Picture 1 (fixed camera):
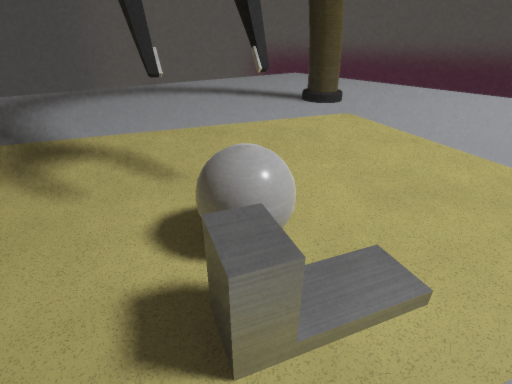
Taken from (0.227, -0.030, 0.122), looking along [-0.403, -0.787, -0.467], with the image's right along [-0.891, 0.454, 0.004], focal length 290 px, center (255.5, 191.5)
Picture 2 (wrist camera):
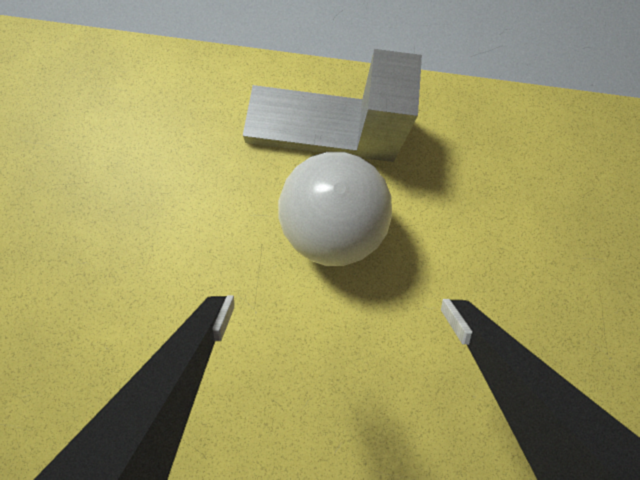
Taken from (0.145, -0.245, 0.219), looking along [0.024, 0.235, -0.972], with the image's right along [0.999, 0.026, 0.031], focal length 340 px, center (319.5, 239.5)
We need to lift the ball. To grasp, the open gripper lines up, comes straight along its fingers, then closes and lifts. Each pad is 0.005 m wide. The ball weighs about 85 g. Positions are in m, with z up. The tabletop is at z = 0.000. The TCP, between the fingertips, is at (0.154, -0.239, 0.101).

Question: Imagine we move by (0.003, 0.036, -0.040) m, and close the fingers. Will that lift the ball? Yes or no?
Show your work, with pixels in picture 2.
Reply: Open fingertips: (264, 229) and (411, 232)
Their height above the table: 0.061 m
Way in: clear.
Between the pads: nothing. They close 0.003 m short of it.
Answer: No
